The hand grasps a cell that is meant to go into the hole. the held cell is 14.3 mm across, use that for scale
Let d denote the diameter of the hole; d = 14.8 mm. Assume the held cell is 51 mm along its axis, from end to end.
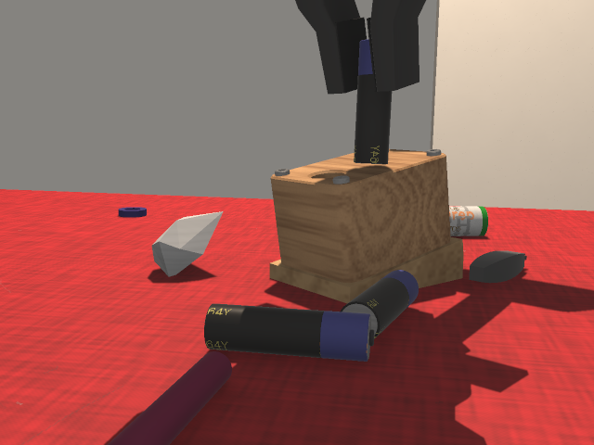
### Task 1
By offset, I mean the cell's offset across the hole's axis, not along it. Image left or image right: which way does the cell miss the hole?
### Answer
Image right
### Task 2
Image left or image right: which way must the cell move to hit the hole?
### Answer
Image left
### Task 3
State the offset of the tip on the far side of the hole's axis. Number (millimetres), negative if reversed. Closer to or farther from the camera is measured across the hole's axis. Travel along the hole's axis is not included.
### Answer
2.4
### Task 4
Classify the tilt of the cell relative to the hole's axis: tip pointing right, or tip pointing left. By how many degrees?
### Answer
8° left
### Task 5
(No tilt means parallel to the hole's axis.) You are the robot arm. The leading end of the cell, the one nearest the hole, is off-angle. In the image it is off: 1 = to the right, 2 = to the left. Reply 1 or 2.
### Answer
2
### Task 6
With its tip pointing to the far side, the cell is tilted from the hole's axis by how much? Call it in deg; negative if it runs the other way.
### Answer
-11
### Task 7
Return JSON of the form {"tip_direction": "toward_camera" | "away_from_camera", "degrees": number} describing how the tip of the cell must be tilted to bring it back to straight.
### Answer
{"tip_direction": "away_from_camera", "degrees": 11}
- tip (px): (370, 163)
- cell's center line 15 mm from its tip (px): (372, 127)
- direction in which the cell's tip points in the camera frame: [-0.04, 0.99, 0.09]
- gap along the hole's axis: 2.0 mm
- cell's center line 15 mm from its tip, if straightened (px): (367, 128)
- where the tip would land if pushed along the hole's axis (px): (371, 168)
